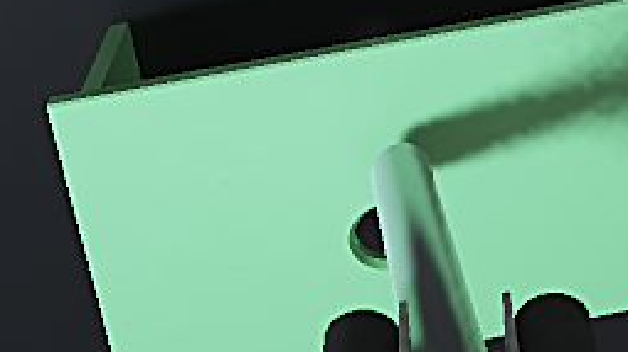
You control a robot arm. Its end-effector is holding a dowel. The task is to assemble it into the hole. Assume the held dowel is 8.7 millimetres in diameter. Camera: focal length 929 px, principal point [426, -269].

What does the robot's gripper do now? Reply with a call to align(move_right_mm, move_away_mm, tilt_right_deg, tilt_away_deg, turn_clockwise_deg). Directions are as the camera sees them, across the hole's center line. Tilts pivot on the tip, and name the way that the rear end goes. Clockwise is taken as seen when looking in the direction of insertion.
align(-2.8, 13.9, -5, 4, 0)
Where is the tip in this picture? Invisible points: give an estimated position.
[400, 168]
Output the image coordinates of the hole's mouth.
[387, 236]
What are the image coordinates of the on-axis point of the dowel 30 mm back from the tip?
[439, 325]
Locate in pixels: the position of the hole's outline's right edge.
[418, 232]
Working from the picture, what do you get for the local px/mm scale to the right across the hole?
6.6
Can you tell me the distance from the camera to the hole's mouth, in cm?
16.0 cm
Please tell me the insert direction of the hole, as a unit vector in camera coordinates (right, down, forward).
[-0.10, -0.22, 0.97]
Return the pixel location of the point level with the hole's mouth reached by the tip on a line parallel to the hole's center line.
[398, 154]
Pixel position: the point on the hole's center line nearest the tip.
[388, 252]
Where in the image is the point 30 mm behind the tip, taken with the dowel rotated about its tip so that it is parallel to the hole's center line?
[418, 345]
